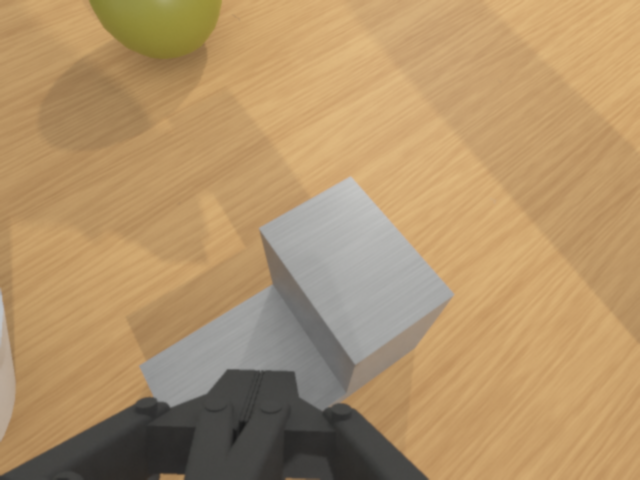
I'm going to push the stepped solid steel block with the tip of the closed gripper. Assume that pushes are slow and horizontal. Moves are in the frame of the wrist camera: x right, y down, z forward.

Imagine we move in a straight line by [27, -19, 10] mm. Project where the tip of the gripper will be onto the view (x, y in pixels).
[357, 311]

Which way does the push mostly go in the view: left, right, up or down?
right

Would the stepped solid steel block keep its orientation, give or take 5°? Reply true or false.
false
